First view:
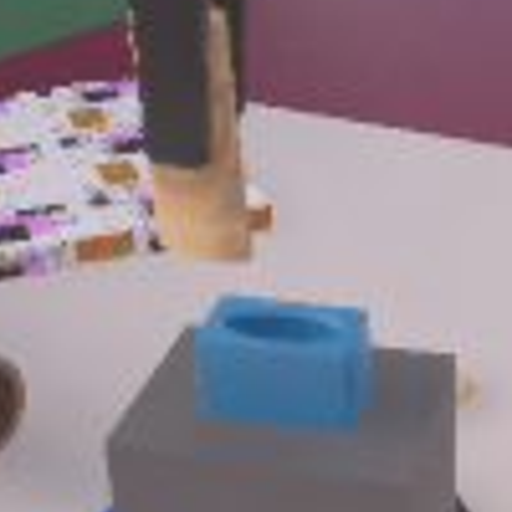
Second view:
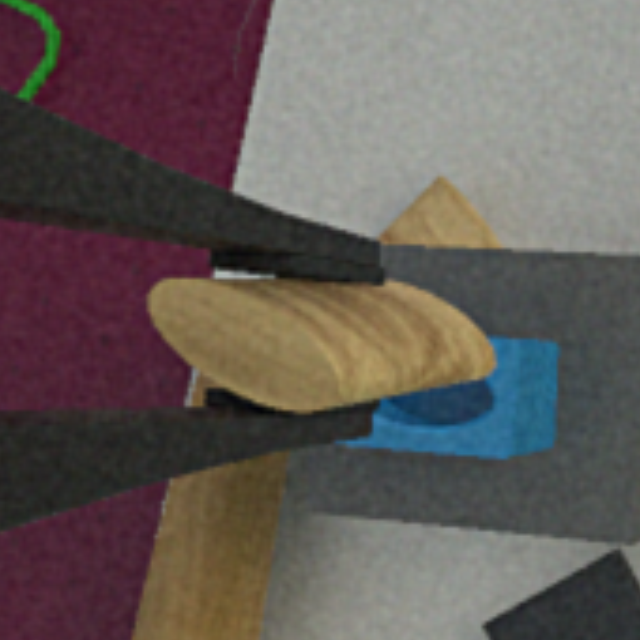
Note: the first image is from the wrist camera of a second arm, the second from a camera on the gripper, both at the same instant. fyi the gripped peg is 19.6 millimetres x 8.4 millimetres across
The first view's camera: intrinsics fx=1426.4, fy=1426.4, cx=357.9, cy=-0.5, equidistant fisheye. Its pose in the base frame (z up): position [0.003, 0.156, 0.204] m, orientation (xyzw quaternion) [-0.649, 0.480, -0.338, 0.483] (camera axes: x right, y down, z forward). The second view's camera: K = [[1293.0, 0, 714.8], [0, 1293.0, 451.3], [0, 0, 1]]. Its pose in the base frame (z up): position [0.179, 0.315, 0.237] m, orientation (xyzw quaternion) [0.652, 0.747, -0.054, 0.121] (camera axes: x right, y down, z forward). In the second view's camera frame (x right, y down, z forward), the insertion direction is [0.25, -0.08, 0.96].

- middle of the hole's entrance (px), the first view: (282, 324)
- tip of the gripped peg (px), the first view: (205, 247)
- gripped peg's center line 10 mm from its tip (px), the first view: (197, 189)
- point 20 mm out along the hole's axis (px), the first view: (276, 218)
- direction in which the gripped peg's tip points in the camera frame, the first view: [0.08, 0.97, 0.25]
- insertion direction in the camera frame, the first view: [0.03, 0.95, 0.30]
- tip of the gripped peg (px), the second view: (422, 329)
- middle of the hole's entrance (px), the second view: (420, 393)
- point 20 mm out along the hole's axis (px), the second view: (339, 399)
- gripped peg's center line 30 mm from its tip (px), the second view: (293, 340)
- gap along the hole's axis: 18.1 mm
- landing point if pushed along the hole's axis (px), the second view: (487, 331)
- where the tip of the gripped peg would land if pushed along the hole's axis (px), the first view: (212, 343)

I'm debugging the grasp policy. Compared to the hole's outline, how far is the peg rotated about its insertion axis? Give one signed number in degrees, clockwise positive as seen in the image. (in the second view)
24°

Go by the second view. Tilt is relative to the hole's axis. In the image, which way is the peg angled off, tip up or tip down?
Tip up

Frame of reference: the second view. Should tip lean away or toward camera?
toward

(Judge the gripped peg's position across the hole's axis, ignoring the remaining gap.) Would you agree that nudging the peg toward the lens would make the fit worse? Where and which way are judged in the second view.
Yes

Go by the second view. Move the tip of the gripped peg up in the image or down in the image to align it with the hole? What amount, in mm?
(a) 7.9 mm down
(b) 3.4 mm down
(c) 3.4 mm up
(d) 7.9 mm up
a

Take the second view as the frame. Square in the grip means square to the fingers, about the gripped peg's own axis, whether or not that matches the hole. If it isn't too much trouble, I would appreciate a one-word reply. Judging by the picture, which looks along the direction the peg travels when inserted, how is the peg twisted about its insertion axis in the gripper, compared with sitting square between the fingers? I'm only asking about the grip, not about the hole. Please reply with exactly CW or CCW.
CW

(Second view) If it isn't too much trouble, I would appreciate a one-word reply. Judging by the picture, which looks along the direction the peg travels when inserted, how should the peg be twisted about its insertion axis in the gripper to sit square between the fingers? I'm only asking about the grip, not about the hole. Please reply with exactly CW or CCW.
CCW

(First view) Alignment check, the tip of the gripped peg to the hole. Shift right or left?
right
